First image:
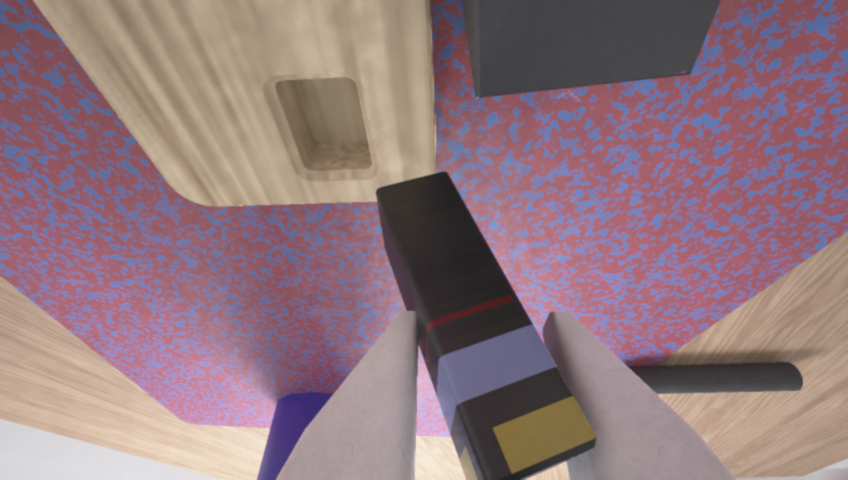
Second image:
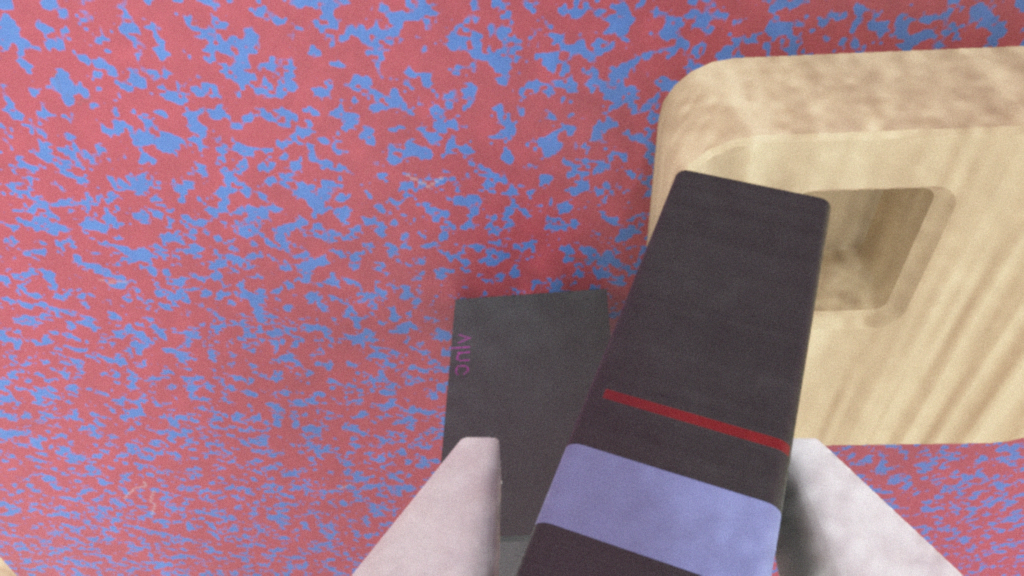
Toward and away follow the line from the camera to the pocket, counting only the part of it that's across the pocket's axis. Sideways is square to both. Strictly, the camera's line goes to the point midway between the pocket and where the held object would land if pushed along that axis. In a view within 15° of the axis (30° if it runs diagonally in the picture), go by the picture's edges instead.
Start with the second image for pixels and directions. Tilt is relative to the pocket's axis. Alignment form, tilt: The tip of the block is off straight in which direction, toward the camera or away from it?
The tip is off straight by 12.1° away from the camera.
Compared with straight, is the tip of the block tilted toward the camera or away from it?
The tip is tilted 12.1° away from the camera.
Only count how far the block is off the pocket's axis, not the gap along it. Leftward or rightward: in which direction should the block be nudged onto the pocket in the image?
Rightward
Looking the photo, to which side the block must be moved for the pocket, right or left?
Right
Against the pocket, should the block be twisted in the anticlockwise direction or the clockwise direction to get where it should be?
anticlockwise
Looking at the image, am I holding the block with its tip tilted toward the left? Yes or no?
No
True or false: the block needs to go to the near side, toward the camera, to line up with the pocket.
False
